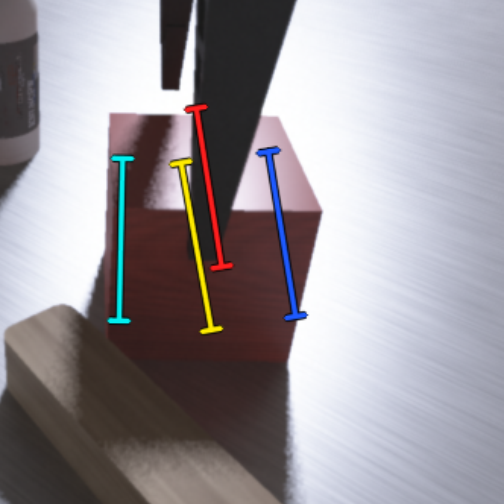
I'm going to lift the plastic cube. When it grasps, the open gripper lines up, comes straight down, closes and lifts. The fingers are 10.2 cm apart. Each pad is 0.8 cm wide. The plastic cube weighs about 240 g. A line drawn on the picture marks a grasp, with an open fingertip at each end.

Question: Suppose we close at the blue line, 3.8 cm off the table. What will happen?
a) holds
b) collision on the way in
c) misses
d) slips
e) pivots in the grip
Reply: a
